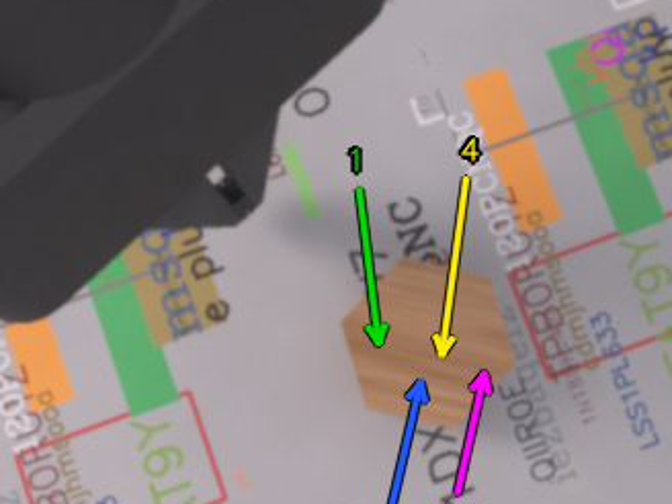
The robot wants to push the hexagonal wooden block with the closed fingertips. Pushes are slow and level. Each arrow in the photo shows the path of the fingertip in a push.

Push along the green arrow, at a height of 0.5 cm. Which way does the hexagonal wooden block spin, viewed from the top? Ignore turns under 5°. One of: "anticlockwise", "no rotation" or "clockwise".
anticlockwise

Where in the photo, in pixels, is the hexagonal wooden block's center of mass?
(428, 344)

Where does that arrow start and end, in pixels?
From (359, 190) to (378, 342)
